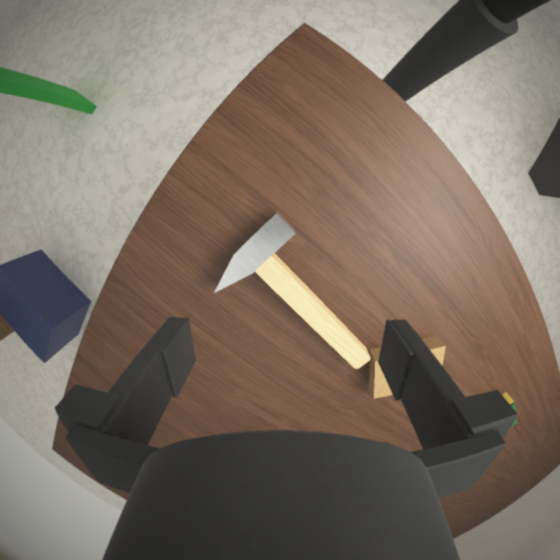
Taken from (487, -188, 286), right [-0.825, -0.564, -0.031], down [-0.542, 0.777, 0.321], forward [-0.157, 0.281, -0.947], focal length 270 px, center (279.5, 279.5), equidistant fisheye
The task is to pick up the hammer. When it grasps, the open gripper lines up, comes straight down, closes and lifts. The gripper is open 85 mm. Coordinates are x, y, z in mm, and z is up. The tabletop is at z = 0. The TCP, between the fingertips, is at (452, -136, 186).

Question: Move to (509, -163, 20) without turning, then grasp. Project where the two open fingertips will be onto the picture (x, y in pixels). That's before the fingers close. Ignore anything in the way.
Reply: (213, 201) and (299, 199)

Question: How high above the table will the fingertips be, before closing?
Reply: 20 mm

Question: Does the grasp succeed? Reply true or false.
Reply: false

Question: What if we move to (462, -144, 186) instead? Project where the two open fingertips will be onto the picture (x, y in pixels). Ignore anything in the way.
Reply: (179, 315) and (376, 317)

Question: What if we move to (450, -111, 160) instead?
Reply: (192, 347) and (340, 351)
